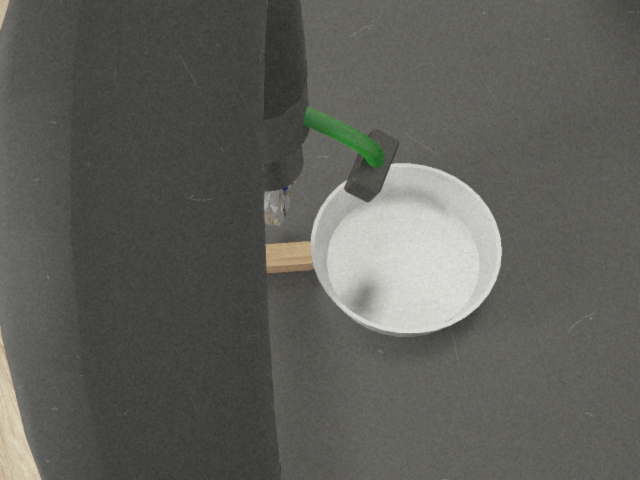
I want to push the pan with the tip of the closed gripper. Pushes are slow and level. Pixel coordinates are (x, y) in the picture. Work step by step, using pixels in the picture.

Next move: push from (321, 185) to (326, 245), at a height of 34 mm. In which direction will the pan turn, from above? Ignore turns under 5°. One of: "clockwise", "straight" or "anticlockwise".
Center of mass: (392, 256)
Looking along the push, its line passes 59 mm right of the center of mass.
Pushing on the right turns it counterclockwise.
Answer: anticlockwise
